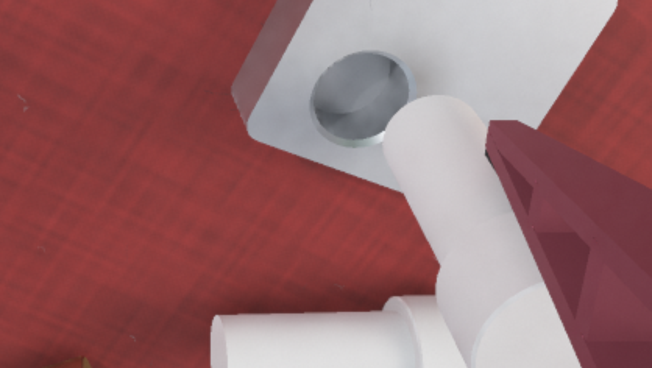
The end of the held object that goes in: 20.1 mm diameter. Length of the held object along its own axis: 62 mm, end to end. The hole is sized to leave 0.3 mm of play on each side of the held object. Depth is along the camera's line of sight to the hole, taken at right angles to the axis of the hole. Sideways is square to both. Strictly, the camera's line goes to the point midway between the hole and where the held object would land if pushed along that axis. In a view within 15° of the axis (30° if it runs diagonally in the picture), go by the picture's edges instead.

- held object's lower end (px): (431,139)
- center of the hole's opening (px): (363,100)
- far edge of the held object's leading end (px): (455,173)
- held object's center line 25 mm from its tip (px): (475,209)
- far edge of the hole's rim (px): (387,133)
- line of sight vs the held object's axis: 35 degrees
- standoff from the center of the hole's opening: 11 mm
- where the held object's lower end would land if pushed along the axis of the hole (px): (411,112)
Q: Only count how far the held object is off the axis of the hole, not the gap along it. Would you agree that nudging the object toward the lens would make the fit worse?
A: No
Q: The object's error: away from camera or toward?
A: Away from the camera.
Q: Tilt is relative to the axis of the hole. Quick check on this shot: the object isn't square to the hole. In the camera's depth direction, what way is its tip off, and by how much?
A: Away from the camera, 3°
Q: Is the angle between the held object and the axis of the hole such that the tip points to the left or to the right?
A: right
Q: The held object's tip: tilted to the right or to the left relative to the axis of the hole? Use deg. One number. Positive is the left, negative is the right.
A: -3
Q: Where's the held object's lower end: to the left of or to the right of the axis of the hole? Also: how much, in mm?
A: 7 mm right
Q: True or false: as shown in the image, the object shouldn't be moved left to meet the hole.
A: False
